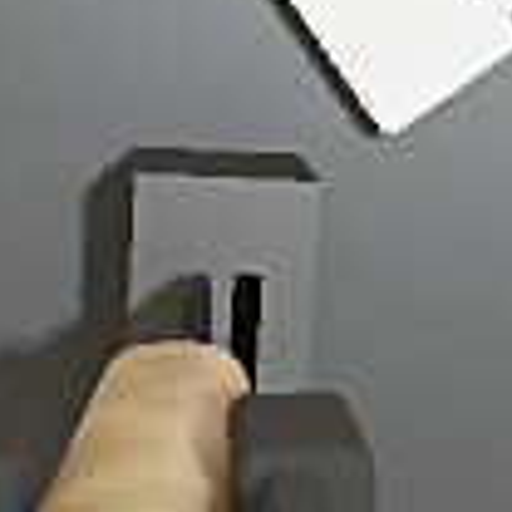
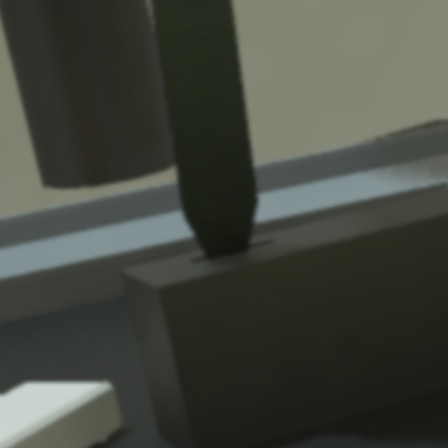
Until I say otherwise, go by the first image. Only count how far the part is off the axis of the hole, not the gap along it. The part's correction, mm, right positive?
4.0 mm
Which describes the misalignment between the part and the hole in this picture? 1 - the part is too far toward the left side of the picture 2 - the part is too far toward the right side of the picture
1
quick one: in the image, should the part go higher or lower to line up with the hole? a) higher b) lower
b
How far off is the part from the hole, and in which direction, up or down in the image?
2.6 mm up
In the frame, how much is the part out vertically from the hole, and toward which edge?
2.6 mm, toward the top edge
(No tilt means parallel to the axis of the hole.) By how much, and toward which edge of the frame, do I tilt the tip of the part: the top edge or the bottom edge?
2° toward the bottom edge
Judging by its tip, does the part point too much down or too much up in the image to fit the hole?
up
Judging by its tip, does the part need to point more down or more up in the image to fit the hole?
down
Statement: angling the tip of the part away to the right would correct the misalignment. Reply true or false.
false
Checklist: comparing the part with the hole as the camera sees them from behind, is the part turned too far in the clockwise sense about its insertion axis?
No
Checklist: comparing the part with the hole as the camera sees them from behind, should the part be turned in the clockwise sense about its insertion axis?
Yes
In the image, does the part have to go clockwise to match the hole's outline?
Yes.
